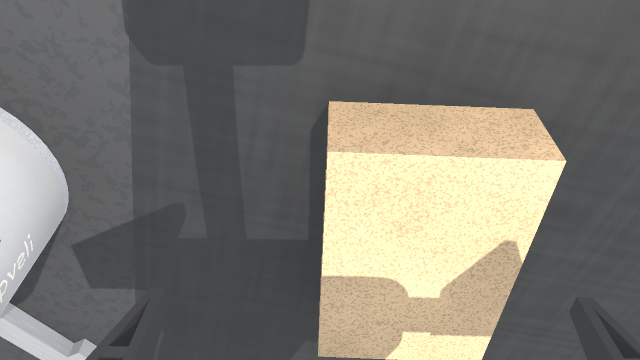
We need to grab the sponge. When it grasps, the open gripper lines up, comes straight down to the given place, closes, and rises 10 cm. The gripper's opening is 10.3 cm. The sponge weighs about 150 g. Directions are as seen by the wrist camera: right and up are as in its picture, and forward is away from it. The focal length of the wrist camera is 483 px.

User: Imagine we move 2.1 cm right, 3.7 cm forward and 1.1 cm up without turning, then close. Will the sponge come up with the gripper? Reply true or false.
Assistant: true

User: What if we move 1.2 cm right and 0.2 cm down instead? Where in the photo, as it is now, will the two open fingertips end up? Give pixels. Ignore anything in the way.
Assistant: (212, 304) and (620, 313)

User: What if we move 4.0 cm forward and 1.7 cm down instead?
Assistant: (204, 318) and (510, 325)
